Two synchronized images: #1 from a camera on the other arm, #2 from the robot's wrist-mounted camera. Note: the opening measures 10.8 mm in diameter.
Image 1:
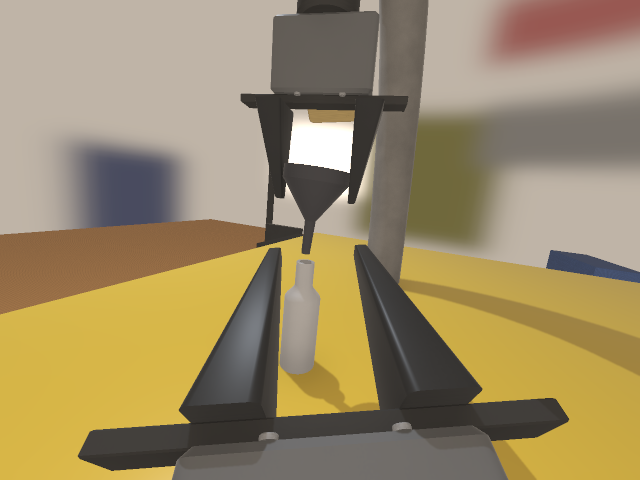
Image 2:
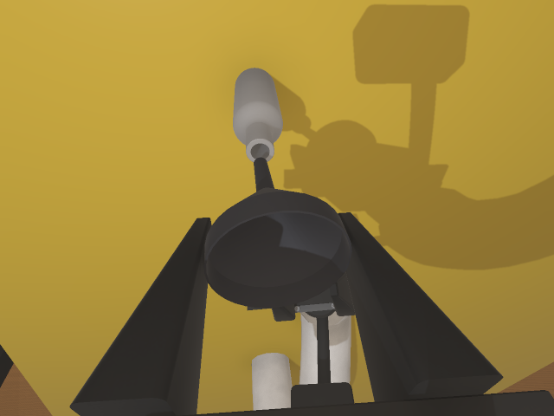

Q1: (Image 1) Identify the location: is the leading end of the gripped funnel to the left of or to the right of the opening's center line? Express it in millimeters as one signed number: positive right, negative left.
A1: -0.8
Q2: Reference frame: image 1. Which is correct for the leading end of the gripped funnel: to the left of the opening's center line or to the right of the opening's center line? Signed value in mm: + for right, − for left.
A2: -0.8
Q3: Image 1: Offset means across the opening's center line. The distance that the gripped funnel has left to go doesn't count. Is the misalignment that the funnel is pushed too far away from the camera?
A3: No
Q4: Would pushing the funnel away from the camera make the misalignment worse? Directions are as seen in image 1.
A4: No
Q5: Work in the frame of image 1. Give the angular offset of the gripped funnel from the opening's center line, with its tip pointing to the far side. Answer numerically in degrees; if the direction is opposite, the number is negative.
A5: 1
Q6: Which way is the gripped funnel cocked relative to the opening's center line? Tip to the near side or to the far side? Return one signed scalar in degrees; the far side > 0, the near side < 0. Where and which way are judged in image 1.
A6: 1
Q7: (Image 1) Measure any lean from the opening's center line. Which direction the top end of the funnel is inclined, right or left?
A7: It is inclined to the right.
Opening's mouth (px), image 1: [305, 261]
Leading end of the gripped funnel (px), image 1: [305, 253]
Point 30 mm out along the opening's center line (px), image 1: [308, 227]
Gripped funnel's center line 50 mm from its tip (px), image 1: [313, 195]
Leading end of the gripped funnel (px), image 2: [260, 163]
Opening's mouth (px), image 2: [260, 151]
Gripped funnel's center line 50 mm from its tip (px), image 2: [272, 226]
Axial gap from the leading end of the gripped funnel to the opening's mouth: 7.9 mm
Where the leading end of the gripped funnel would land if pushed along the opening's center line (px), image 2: [259, 155]
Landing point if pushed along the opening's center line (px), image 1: [304, 262]
